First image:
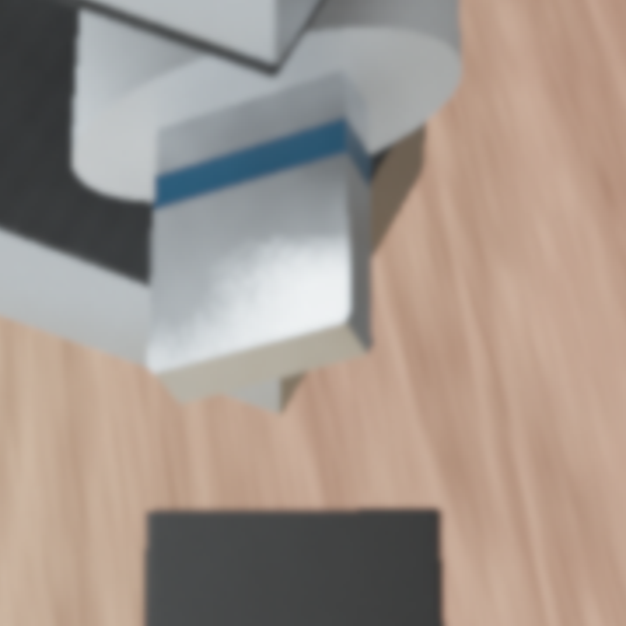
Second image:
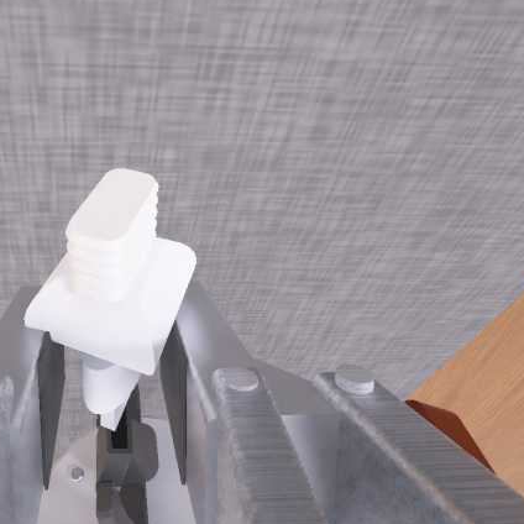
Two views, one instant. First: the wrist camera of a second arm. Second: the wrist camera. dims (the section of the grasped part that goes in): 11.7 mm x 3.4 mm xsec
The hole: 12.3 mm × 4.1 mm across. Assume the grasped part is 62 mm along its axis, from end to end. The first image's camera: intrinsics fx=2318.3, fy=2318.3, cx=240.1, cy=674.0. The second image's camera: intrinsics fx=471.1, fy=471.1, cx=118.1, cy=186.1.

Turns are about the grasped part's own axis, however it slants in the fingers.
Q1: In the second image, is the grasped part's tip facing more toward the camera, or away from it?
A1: away
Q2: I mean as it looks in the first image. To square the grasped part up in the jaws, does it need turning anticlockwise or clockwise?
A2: clockwise
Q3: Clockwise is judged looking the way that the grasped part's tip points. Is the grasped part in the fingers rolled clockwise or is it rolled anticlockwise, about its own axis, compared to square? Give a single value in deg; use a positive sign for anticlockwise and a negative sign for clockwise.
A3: -24.0
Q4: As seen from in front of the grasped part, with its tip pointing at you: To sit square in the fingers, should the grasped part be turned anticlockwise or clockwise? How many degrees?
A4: 24.0 deg clockwise
